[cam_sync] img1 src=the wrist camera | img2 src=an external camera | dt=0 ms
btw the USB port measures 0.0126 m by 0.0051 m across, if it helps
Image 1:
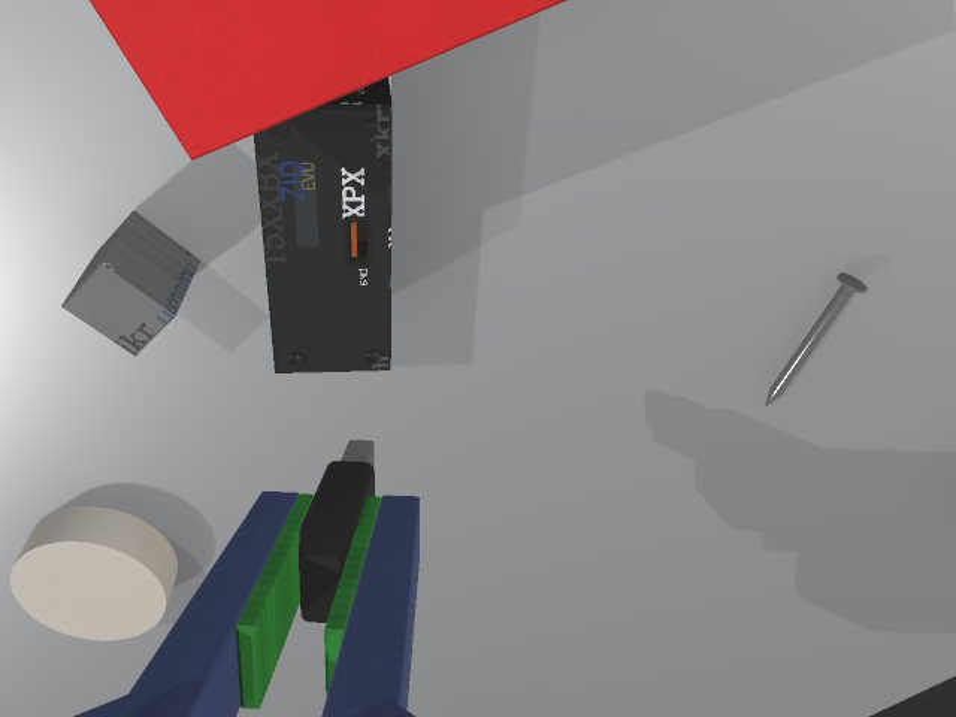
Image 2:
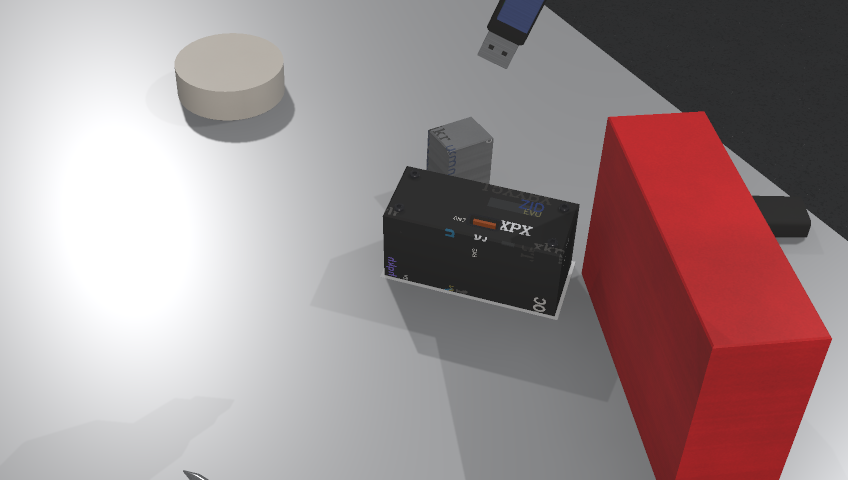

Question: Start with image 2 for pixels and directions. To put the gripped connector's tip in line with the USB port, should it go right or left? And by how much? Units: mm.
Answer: right, 0.3 mm
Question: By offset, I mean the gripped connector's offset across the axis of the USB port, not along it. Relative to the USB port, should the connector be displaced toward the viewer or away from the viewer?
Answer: Toward the viewer
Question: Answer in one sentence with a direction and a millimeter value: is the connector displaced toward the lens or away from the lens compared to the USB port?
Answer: It is displaced 0.9 mm away from the lens.
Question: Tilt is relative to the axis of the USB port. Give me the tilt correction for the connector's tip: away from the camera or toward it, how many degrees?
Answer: Away from the camera, 5°
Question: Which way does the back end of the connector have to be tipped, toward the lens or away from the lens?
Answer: Toward the lens
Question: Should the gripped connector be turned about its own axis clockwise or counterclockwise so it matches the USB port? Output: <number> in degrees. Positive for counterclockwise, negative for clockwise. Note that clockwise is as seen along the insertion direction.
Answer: -1
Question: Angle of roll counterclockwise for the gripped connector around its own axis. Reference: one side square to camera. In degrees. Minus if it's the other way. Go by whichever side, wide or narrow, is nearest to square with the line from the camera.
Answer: 1
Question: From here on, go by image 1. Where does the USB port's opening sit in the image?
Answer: [357, 241]
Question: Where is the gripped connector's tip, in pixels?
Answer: [361, 470]
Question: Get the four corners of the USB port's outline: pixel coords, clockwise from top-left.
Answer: [346, 219], [367, 219], [368, 263], [348, 263]
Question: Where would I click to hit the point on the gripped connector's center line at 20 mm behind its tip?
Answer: [343, 522]
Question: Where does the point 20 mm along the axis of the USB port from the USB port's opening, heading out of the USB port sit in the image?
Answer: [359, 282]
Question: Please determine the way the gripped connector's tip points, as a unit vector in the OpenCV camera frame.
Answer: [0.03, -0.30, 0.95]
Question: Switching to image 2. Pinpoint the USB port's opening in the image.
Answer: [484, 222]
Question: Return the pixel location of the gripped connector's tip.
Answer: [493, 59]
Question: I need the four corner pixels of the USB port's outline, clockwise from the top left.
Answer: [471, 214], [500, 221], [497, 229], [467, 223]
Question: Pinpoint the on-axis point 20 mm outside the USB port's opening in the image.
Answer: [486, 187]
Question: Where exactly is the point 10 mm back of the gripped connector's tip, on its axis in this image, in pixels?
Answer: [503, 38]
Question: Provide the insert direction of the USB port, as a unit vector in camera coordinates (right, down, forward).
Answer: [0.00, 0.69, 0.73]
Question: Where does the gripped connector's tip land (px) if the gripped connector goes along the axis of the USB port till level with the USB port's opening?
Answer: [483, 220]
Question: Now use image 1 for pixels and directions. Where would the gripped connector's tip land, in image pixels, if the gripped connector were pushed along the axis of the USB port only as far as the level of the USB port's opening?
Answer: [354, 243]
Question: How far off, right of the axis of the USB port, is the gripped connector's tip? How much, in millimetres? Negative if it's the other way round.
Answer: -0.8
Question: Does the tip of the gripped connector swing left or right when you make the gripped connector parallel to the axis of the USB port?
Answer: left
